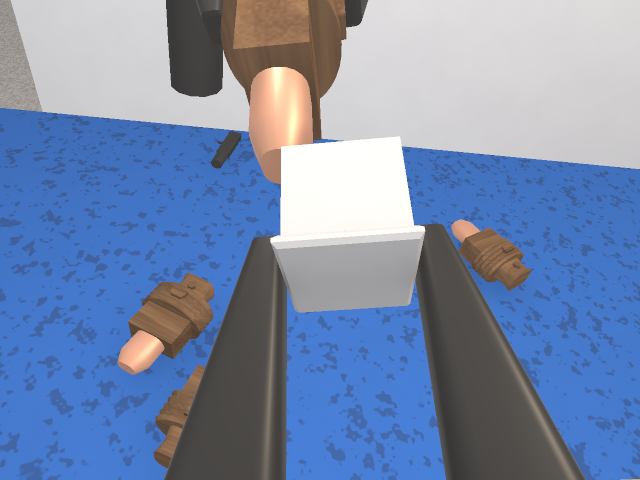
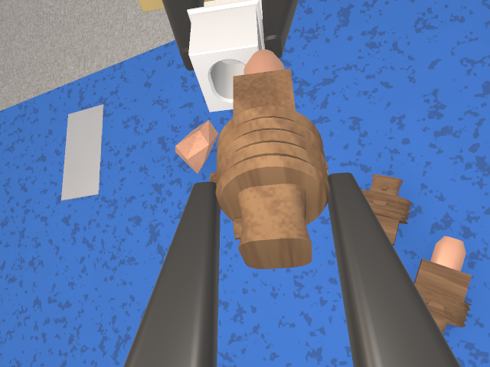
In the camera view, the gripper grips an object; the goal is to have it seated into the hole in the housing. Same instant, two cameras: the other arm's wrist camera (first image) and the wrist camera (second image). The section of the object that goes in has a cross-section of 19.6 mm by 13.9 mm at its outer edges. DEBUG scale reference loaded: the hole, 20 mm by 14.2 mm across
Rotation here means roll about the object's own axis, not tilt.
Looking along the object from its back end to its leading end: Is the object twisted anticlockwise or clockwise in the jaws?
anticlockwise
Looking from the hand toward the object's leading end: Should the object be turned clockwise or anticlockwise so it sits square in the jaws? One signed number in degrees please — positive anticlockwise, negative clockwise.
-3
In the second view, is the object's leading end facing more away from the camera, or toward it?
away
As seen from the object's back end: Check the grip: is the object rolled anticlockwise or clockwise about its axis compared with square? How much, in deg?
anticlockwise, 3 deg
